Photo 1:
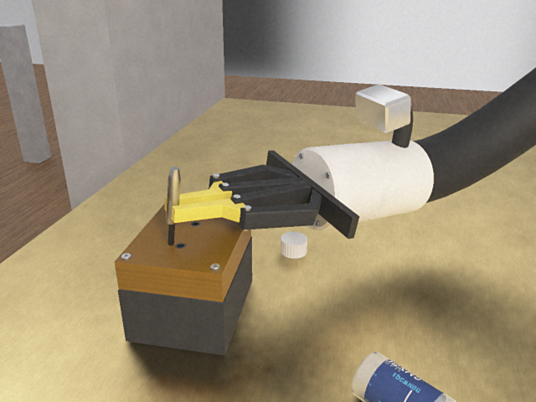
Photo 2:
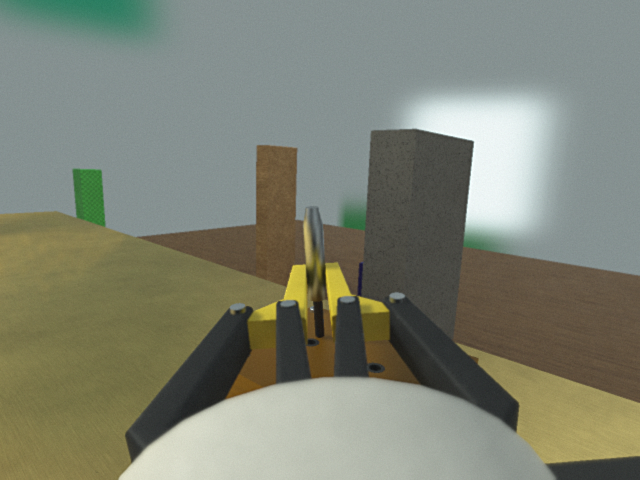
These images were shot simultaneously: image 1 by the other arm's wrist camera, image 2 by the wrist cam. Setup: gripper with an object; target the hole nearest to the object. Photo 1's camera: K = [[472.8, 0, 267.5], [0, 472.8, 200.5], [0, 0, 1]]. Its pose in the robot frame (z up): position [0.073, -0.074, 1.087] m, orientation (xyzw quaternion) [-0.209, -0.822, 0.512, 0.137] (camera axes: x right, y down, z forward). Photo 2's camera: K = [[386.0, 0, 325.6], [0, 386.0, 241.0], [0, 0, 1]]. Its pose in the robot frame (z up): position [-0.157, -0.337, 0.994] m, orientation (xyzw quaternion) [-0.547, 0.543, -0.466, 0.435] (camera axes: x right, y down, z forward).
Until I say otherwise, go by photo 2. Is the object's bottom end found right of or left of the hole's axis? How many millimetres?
right, 3.8 mm
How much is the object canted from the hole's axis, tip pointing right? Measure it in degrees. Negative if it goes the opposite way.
5
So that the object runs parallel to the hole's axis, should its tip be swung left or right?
left
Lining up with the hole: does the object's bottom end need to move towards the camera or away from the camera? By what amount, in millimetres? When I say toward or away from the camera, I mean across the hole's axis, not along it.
towards, 5.4 mm
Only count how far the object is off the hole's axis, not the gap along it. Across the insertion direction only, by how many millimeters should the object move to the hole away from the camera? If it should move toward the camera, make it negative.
-5.4 mm
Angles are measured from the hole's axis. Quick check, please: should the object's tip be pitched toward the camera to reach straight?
Yes
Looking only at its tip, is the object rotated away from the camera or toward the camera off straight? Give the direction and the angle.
Away from the camera, 6°
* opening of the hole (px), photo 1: (180, 245)
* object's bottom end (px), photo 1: (170, 244)
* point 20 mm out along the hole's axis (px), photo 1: (178, 219)
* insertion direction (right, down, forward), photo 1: [-0.01, 0.90, 0.44]
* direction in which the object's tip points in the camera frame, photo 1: [-0.14, 0.88, 0.46]
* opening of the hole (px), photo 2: (310, 342)
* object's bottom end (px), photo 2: (320, 336)
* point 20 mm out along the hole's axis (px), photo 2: (312, 295)
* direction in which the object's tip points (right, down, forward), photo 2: [0.05, 0.96, 0.28]
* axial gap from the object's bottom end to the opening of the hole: 0.3 mm
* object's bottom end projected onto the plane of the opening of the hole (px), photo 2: (320, 337)
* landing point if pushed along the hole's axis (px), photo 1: (170, 245)
